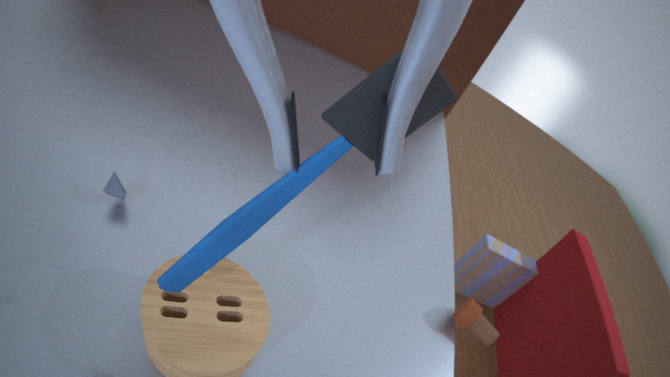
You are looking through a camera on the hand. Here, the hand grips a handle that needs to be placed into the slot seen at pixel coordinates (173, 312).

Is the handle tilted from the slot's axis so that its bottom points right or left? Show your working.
Bottom at (166, 288)
50 mm back along its center line: (220, 242)
If it were straight, that would be at (170, 231)
The difference has a component of 52.3 px right
At about 2.31 px/mm, that's 52.3 / 2.31 = 22.6 mm
Its top leans asin(22.6 / 50) = 27° that way, so its bottom points left
Answer: Left

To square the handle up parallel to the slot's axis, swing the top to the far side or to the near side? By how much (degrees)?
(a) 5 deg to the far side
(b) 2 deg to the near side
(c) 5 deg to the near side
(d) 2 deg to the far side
b

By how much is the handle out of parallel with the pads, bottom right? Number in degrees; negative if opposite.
-48

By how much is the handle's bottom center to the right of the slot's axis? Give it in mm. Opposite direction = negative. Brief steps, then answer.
Bottom at (166, 288), slot at (173, 312)
Gap along the axis ≈ 23.0 mm
Pushed straight in, it lands at (165, 306)
Its miss has a component of 8.8 px left
Scale that way ≈ 1.71 px/mm
Offset = 8.8 / 1.71 = 5.1 mm
Answer: -5.1

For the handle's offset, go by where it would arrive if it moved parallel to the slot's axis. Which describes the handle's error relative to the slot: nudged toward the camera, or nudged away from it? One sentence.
It's nudged away from the camera.

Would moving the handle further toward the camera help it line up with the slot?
Yes

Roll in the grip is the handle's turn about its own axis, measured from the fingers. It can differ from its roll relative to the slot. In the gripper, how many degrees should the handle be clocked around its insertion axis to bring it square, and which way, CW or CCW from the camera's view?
22° CW

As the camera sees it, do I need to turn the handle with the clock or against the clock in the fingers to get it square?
with

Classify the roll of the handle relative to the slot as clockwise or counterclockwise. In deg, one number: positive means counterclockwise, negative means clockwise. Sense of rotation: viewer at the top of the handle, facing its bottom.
3

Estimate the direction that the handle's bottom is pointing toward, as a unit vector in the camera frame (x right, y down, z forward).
[-0.76, 0.56, 0.33]

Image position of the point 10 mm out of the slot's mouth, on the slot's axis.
(174, 304)
